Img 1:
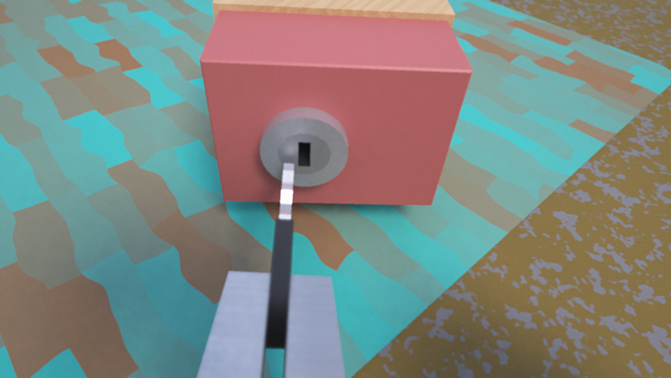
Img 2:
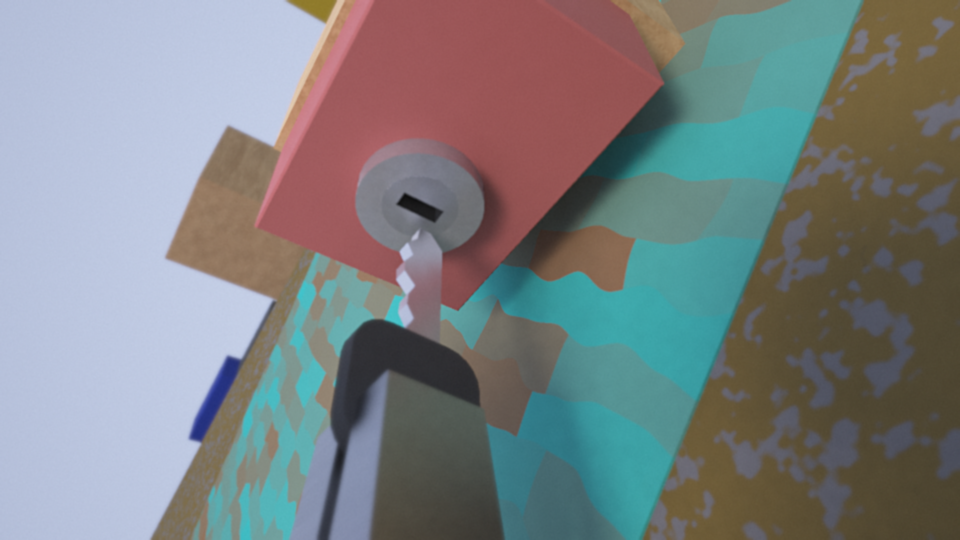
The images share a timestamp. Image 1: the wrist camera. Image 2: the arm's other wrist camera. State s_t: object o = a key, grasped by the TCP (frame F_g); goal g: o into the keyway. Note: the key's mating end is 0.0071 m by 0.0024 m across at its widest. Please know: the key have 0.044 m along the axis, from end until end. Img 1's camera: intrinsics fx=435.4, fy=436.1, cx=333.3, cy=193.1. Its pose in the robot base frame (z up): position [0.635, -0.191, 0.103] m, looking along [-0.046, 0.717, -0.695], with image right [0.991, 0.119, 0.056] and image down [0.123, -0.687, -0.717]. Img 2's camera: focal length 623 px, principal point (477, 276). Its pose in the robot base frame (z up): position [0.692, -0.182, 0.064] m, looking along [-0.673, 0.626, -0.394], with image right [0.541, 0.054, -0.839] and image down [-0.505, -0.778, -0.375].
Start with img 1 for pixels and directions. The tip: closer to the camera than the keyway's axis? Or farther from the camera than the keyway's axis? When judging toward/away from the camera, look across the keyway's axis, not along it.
farther

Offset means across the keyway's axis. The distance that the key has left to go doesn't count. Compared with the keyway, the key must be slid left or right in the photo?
Right

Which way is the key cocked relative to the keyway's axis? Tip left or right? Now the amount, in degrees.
0 deg

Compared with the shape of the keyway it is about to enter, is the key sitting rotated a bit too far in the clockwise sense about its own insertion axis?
Yes

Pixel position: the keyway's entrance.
(304, 154)

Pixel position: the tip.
(288, 166)

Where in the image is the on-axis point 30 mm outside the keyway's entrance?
(300, 250)

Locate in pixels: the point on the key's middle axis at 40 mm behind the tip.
(277, 310)

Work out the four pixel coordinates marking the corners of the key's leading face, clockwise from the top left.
(284, 163), (294, 163), (293, 170), (283, 169)

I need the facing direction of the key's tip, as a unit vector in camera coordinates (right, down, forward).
[-0.02, -0.70, 0.72]

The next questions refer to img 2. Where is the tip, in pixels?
(421, 235)

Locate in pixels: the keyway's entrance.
(420, 207)

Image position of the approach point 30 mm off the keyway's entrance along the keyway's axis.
(410, 345)

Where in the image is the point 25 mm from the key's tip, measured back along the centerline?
(414, 348)

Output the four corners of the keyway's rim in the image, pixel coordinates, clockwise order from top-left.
(404, 192), (444, 211), (435, 223), (395, 204)

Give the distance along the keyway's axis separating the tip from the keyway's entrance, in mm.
2 mm

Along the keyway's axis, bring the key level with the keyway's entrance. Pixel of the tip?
(421, 228)

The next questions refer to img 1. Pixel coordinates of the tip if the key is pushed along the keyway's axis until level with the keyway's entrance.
(289, 161)
